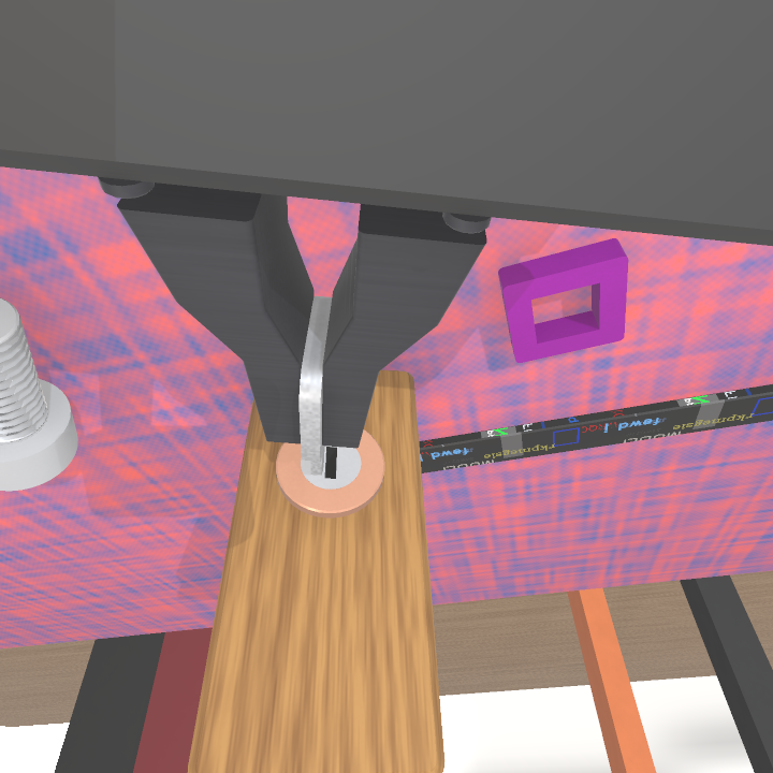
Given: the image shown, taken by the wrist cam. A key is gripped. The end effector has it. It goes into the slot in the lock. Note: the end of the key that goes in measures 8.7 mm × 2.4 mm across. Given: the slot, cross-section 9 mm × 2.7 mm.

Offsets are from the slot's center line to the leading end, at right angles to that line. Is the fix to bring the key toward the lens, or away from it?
Away from the lens, 3.6 mm.

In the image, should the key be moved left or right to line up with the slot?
Right
